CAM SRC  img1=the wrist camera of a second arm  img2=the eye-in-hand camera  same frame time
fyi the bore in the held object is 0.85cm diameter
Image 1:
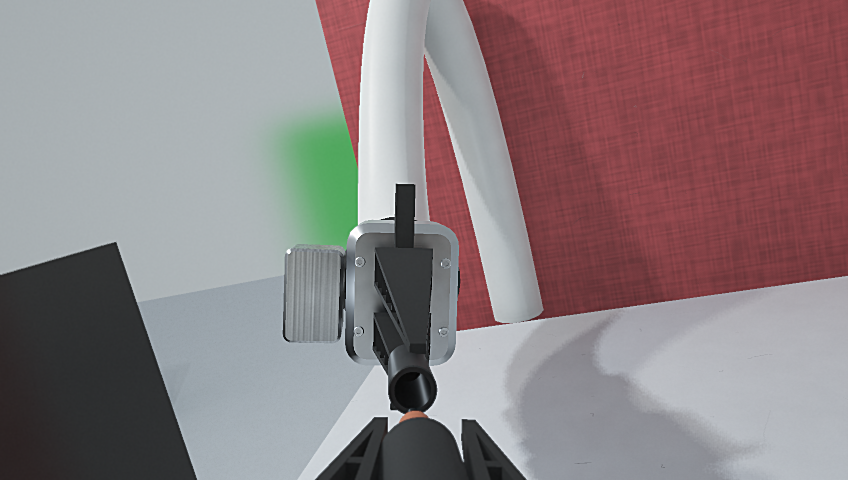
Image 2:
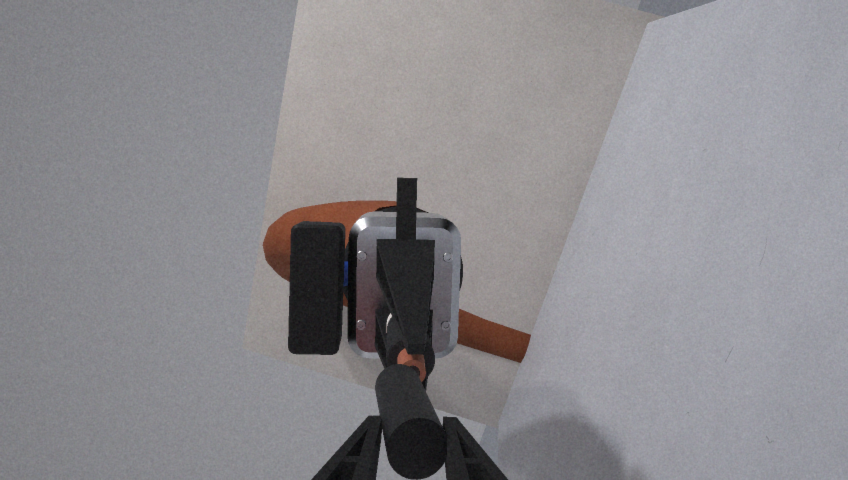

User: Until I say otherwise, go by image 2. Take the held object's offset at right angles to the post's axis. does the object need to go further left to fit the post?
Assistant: no
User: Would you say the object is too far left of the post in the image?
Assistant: Yes
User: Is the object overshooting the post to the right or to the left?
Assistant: left
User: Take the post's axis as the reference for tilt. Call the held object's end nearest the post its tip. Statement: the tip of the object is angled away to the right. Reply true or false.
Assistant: false
